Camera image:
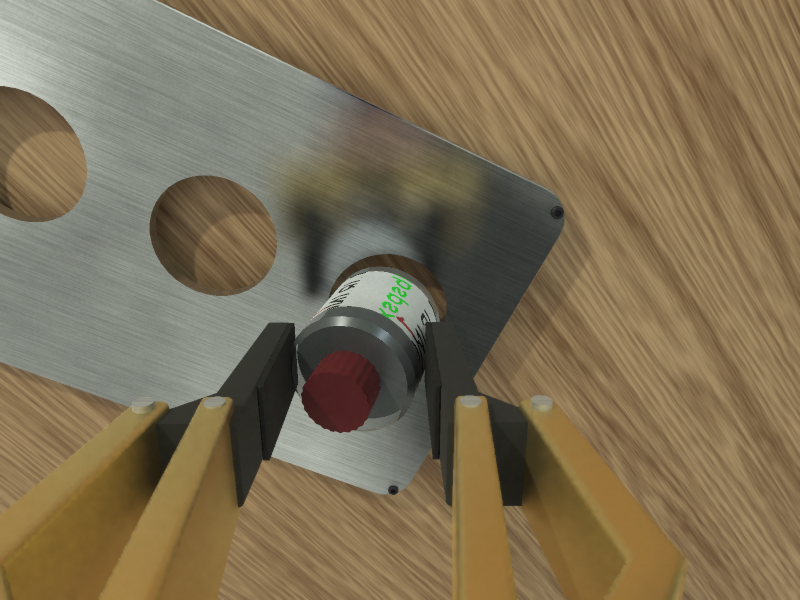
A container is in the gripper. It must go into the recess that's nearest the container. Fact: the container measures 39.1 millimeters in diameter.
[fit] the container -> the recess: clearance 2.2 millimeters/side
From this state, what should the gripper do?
Tilt the container's tail end 13.7 deg to the right, pivoting on its leading end. Then slide it straight in.
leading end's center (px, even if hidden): (386, 315)
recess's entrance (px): (387, 310)
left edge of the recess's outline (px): (327, 308)
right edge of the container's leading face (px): (434, 322)
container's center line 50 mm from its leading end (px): (341, 391)
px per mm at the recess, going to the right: 2.7
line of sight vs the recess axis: 25.4 deg
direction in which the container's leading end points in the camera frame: [0.23, -0.40, 0.89]
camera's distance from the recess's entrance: 20.7 cm
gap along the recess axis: 4.3 mm
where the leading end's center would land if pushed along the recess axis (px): (386, 310)
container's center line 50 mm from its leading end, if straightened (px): (383, 394)
